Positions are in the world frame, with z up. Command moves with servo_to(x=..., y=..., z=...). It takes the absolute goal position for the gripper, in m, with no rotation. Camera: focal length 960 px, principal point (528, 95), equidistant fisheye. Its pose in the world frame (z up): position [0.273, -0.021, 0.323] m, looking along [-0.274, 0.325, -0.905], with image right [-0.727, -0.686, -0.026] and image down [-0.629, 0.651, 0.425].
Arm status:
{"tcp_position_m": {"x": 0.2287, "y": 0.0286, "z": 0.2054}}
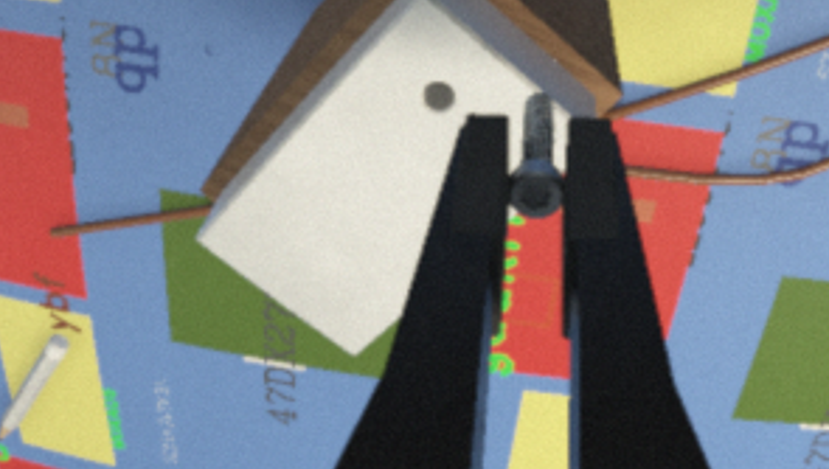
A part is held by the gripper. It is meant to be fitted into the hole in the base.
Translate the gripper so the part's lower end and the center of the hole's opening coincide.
servo_to(x=0.2392, y=0.0431, z=0.1955)
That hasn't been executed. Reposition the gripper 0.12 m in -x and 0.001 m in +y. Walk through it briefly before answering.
Now at {"x": 0.2287, "y": 0.0286, "z": 0.2054}
Move by {"x": -0.1200, "y": 0.0010, "z": 0.0000}
x: 0.2287 - 0.1200 = 0.1087
y: 0.0286 + 0.0010 = 0.0296
z: 0.2054 + 0.0000 = 0.2054
Final answer: servo_to(x=0.1087, y=0.0296, z=0.2054)
